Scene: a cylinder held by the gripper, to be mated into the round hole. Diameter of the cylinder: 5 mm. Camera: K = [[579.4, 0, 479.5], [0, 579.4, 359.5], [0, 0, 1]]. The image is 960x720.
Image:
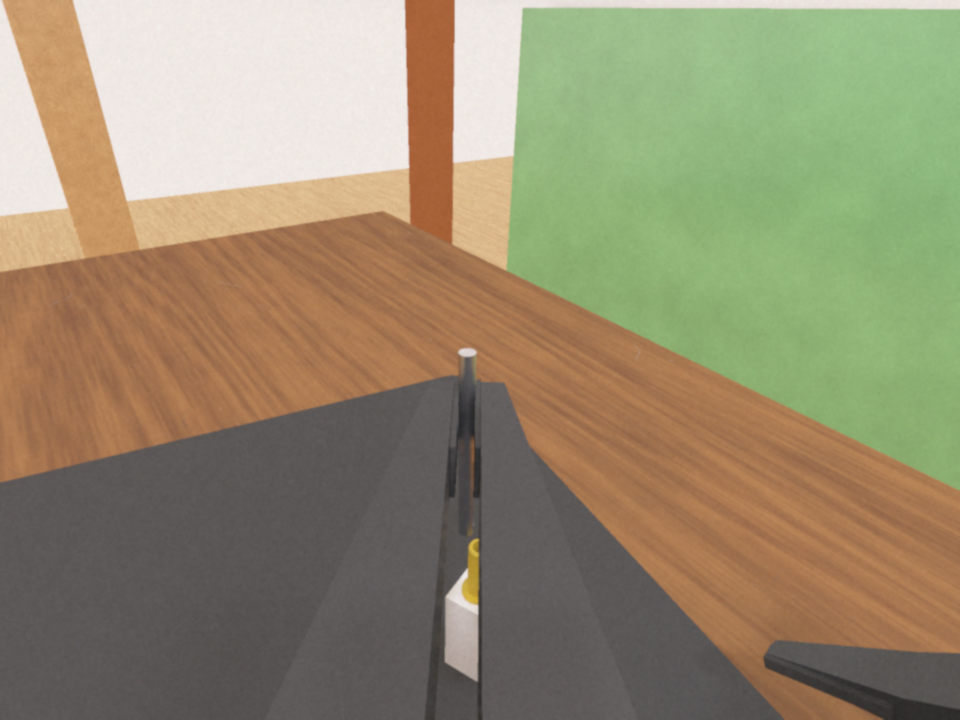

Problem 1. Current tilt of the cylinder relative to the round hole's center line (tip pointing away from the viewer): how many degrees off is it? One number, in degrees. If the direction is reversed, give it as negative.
-1.4

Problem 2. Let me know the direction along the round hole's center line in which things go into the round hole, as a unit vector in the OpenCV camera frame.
[-0.03, 0.87, 0.50]

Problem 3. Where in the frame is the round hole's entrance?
[480, 546]

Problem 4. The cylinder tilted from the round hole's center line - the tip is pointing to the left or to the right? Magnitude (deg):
right, 0.9 deg

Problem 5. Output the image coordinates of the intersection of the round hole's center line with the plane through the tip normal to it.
[480, 537]

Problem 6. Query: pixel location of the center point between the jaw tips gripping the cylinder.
[467, 402]

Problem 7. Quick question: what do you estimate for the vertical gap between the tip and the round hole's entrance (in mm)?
4.3 mm

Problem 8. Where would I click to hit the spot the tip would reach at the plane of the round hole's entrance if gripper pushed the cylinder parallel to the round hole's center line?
[465, 540]

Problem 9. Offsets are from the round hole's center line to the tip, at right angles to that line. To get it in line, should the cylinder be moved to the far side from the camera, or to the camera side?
To the camera side, 2.7 mm.

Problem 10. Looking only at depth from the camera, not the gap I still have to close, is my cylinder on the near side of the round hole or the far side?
It's on the far side.

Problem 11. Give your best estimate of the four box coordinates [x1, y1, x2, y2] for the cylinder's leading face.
[458, 525, 473, 536]

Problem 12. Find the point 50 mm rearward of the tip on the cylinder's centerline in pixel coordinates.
[466, 407]

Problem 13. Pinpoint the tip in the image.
[465, 531]

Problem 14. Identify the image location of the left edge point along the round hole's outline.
[472, 546]
